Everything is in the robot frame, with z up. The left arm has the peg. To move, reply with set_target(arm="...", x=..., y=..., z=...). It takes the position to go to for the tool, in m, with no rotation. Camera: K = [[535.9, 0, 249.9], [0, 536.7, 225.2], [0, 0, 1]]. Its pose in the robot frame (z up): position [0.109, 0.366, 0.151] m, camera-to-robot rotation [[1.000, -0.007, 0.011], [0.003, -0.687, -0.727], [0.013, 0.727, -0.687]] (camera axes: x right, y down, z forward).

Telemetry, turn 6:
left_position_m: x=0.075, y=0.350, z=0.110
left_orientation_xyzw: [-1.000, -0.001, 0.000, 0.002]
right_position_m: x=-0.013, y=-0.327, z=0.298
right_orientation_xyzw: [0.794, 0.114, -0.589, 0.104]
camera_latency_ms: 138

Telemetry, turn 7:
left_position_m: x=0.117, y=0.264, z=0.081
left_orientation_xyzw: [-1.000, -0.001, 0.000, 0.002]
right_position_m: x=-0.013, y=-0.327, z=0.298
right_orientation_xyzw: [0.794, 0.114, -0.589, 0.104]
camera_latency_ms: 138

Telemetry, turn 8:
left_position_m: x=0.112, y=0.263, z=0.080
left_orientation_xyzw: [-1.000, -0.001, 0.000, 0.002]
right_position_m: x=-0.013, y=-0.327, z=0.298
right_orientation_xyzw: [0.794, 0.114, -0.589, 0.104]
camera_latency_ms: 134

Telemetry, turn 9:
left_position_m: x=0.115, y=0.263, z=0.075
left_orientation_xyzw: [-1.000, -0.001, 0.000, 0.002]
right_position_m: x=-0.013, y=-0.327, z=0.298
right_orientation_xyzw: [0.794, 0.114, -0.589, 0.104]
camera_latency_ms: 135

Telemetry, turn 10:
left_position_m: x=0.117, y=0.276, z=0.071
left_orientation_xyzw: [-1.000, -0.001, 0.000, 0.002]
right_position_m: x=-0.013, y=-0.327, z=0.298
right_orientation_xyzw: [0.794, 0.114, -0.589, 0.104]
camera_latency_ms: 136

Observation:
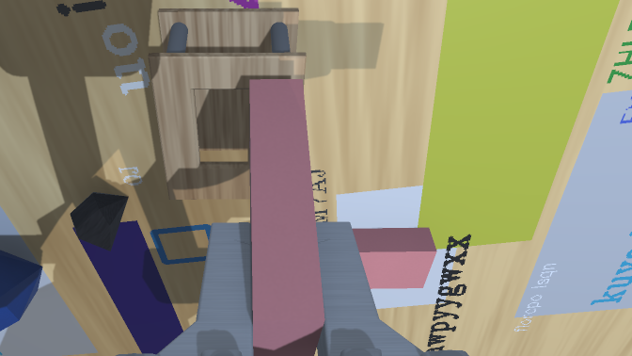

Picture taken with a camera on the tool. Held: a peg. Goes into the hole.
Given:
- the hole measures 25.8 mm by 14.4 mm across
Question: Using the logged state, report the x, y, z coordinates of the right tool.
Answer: x=-0.013, y=-0.327, z=0.298
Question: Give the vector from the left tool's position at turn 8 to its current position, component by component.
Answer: x=0.005, y=0.013, z=-0.009
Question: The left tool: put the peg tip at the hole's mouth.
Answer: set_target(arm="left", x=0.103, y=0.267, z=0.065)
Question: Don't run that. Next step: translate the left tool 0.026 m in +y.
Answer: set_target(arm="left", x=0.117, y=0.302, z=0.071)
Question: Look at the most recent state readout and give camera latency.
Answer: 136 ms
